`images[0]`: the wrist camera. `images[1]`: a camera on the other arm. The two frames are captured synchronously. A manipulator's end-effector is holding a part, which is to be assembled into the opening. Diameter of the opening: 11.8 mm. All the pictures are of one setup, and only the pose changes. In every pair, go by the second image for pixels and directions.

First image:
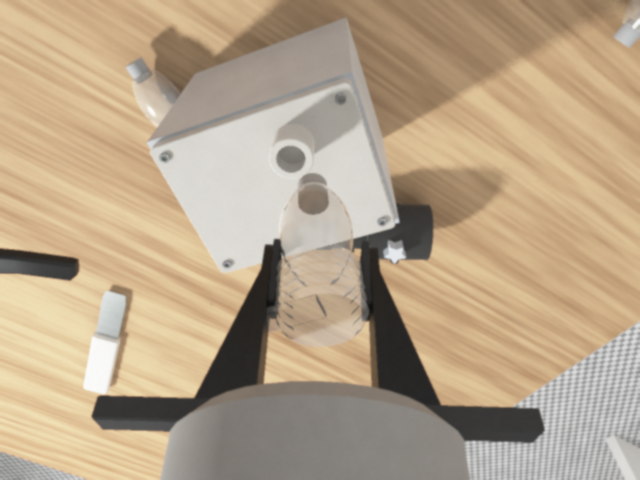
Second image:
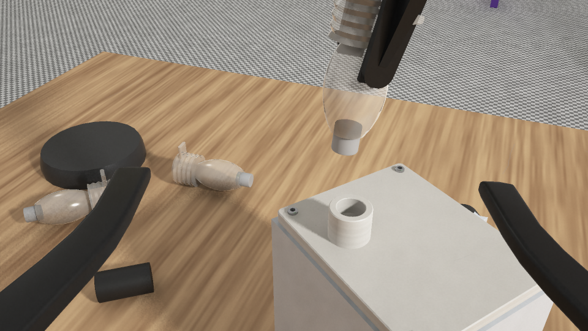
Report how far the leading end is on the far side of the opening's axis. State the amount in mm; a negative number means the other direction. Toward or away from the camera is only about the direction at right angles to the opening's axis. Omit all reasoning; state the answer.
8
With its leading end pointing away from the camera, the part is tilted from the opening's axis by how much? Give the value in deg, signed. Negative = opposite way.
-6.7
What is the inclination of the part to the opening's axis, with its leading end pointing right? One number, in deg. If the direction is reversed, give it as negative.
-5.6
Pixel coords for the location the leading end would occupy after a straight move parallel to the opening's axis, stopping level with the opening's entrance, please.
(341, 194)
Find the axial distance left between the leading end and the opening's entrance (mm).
22 mm

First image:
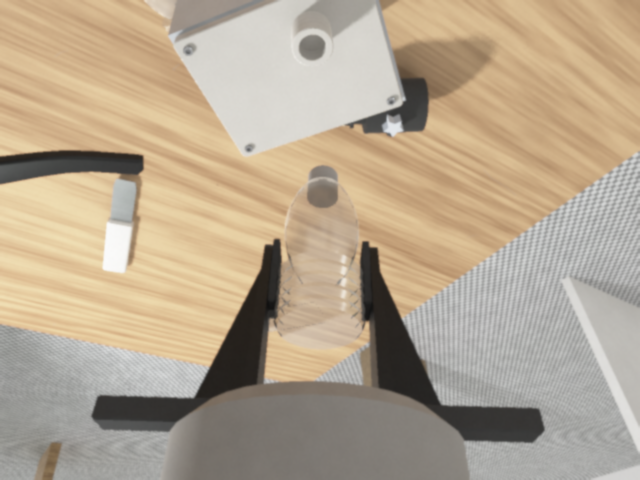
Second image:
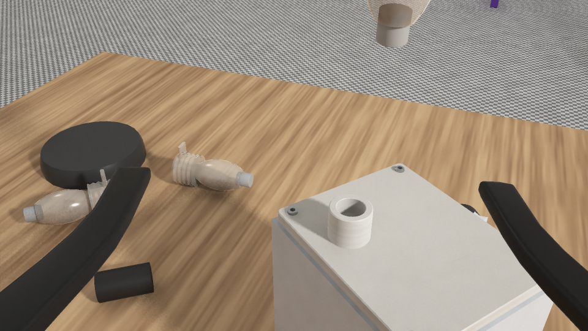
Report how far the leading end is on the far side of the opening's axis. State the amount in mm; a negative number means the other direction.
3
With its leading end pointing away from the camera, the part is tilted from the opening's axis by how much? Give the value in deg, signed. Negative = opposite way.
4.6
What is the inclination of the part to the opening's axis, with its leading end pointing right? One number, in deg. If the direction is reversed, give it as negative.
-1.7
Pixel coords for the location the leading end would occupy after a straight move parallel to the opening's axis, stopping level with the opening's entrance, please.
(374, 204)
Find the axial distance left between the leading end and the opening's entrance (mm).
68 mm
